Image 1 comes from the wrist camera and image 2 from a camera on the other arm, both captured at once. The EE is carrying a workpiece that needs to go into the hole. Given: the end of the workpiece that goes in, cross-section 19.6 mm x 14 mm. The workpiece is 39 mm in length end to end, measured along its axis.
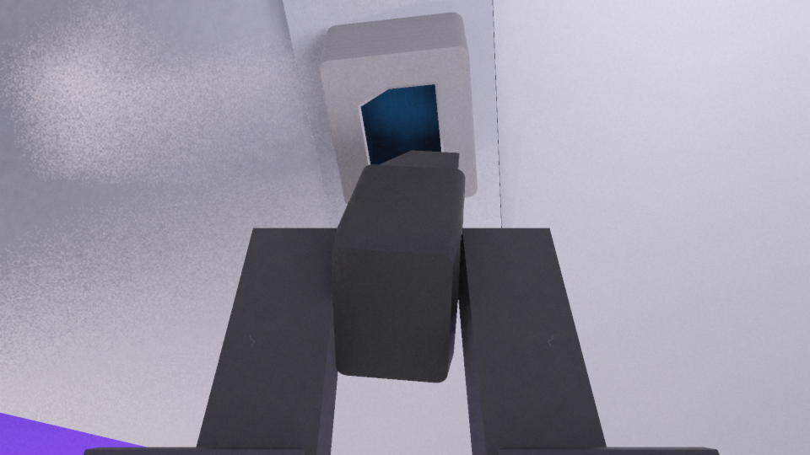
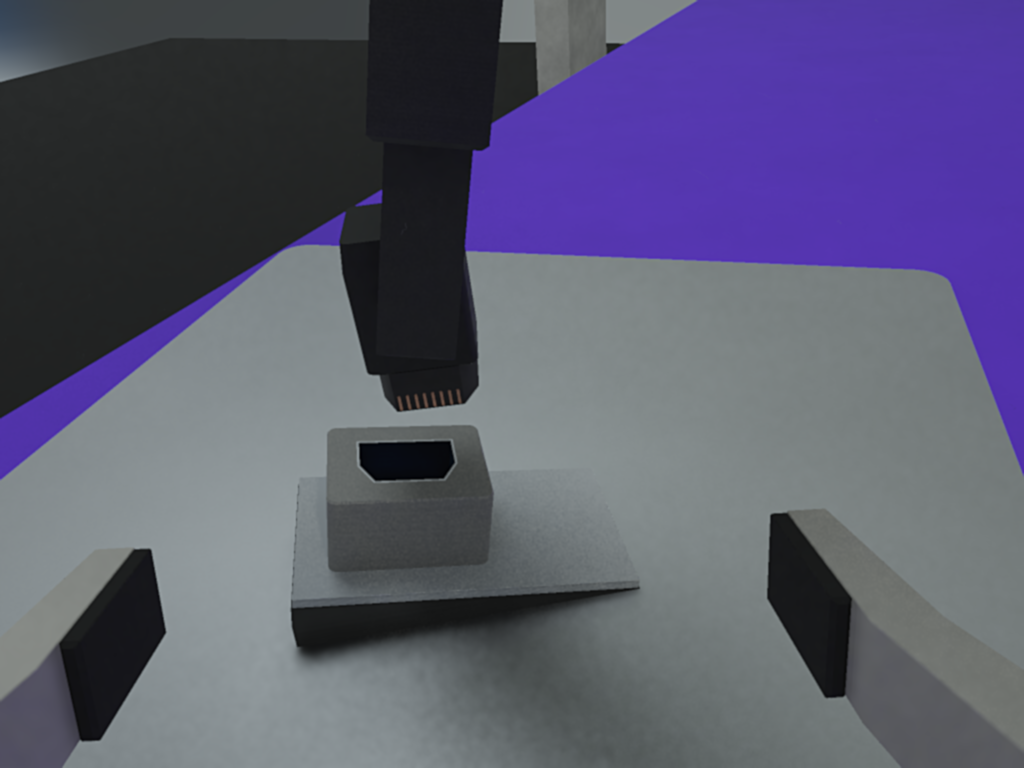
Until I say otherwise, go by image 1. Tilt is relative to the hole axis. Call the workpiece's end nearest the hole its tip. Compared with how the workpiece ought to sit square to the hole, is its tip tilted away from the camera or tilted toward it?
Away from the camera

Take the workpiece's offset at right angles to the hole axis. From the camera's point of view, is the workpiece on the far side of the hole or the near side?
The far side

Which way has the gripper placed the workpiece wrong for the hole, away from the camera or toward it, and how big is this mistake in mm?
Away from the camera, 4.6 mm.

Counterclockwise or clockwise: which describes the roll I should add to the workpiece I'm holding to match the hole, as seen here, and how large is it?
Counterclockwise, 7°.

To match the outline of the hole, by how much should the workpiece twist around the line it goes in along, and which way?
Anticlockwise, 7°.

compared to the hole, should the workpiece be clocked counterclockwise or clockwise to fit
counterclockwise

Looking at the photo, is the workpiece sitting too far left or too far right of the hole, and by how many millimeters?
Too far right, 2.8 mm

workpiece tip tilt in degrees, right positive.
6
